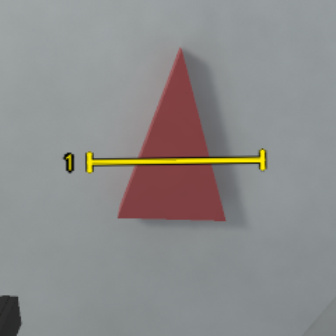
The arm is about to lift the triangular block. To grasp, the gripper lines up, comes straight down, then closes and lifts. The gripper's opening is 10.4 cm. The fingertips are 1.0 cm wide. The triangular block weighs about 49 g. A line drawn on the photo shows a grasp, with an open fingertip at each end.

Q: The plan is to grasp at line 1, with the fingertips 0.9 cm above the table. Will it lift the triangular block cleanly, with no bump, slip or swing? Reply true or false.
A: true
